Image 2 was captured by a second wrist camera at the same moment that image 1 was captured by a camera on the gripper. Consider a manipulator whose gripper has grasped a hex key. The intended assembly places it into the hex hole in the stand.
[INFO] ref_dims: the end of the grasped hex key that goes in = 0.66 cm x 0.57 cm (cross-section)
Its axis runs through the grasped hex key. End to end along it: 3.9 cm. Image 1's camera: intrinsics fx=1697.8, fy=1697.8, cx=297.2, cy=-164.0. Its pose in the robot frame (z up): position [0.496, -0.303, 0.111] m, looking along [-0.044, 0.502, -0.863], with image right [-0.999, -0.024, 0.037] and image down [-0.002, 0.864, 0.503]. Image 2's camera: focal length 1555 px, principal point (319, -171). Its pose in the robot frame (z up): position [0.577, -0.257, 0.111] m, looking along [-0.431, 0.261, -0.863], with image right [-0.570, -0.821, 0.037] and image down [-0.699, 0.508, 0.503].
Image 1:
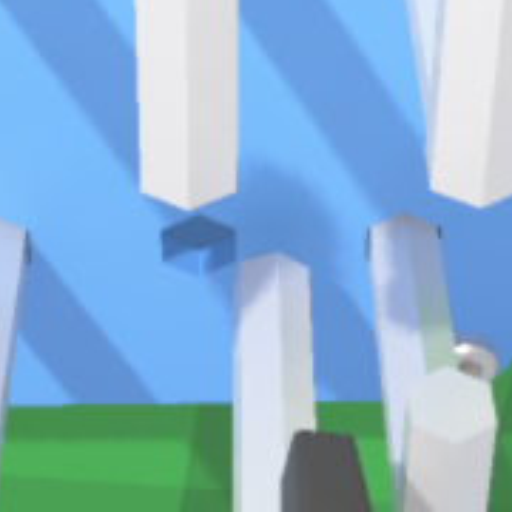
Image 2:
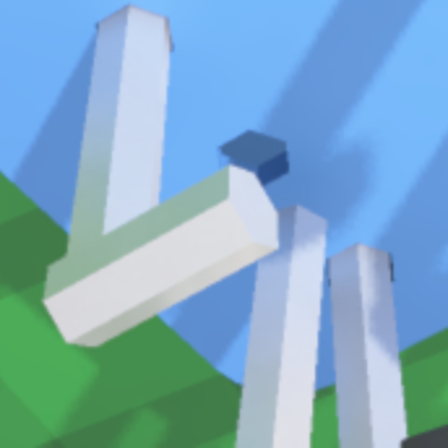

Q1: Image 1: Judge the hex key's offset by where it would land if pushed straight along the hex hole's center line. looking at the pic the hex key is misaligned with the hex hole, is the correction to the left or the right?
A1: to the left

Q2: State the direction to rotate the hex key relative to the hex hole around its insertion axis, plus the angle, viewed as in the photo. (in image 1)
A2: counterclockwise, 10°

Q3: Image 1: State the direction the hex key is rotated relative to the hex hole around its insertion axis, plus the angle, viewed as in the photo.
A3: clockwise, 10°

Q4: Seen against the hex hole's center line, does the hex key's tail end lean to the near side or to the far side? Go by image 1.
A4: Far side

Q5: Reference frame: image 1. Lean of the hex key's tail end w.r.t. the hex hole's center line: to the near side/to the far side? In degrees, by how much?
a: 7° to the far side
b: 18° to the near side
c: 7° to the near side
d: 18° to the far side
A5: a

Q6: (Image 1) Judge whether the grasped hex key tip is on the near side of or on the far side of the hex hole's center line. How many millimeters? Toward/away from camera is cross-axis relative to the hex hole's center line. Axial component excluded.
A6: 0 mm
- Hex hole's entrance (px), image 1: (198, 245)
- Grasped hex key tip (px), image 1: (270, 273)
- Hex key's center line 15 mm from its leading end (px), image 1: (274, 432)
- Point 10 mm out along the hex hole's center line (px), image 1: (197, 334)
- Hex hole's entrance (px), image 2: (253, 160)
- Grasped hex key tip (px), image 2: (294, 226)
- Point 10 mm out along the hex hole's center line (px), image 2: (253, 240)
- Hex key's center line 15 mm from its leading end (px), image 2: (280, 365)
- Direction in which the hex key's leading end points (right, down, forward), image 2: [0.06, -0.56, 0.83]
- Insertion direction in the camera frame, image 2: [-0.04, -0.50, 0.86]
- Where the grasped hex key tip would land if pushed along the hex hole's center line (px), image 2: (293, 198)
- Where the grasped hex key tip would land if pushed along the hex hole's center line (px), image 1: (269, 243)

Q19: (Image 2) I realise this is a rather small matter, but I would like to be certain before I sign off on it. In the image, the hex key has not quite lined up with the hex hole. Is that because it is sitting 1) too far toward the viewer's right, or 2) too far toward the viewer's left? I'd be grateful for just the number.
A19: 1

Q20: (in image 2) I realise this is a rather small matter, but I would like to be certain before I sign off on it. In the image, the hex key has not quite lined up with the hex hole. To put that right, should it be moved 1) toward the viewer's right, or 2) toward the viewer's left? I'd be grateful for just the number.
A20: 2
